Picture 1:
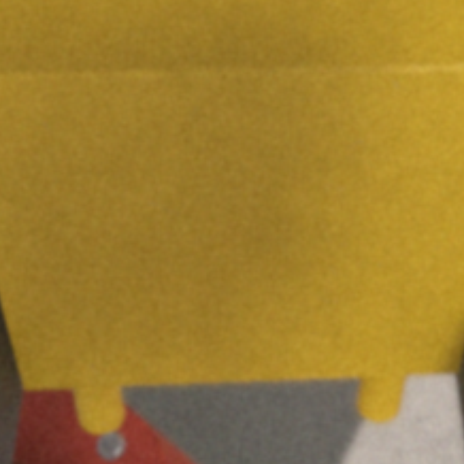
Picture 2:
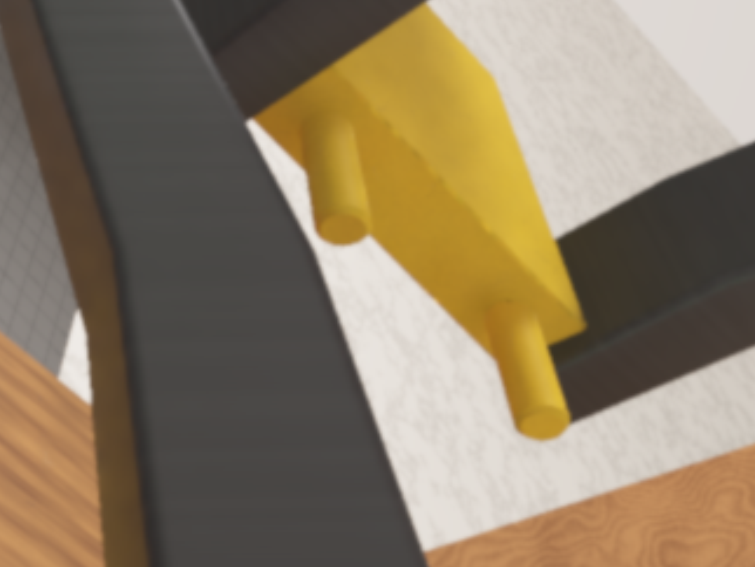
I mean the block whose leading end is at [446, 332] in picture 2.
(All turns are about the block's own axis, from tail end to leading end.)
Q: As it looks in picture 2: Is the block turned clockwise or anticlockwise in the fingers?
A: Clockwise
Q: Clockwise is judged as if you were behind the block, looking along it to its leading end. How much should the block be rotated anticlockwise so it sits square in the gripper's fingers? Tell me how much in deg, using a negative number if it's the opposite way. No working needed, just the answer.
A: -3
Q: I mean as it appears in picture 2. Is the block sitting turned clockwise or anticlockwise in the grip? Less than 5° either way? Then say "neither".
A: neither
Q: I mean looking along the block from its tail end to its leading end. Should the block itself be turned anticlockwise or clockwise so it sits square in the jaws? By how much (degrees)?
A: Clockwise, 3°
